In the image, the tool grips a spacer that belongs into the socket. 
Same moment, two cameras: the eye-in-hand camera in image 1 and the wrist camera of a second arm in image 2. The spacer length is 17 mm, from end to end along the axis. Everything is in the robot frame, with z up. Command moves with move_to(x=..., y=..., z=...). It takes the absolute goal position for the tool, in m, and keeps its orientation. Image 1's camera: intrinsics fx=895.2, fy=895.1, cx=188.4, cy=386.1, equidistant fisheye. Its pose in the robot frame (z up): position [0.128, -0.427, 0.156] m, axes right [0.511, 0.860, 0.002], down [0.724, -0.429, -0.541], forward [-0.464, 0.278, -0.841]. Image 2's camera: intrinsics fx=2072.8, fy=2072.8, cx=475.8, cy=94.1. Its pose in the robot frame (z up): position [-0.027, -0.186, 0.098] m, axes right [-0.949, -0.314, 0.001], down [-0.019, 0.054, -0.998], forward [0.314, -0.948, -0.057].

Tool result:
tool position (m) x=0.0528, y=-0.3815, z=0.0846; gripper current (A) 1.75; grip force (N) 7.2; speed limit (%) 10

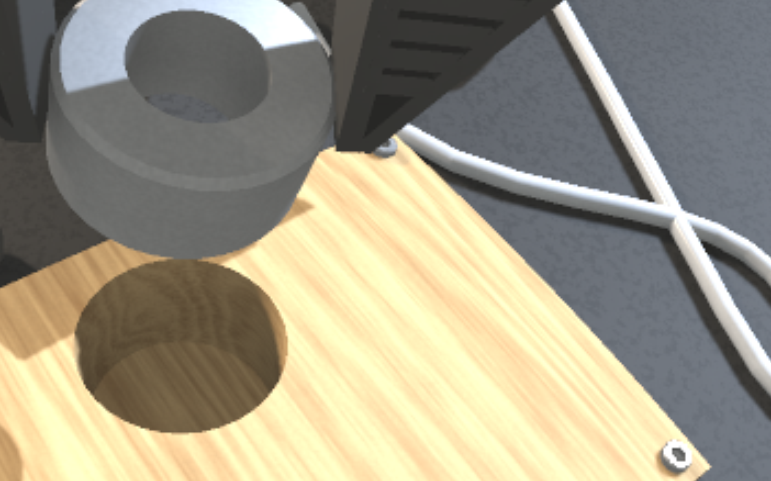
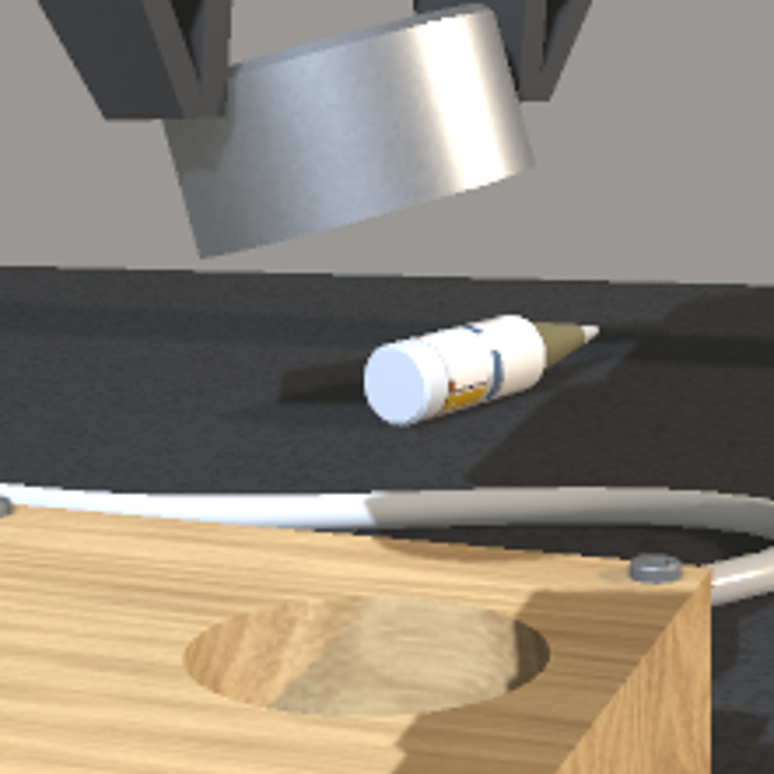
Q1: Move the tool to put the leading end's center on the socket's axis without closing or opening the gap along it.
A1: move_to(x=0.0529, y=-0.3812, z=0.0846)

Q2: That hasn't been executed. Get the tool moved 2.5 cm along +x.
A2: move_to(x=0.0778, y=-0.3815, z=0.0846)
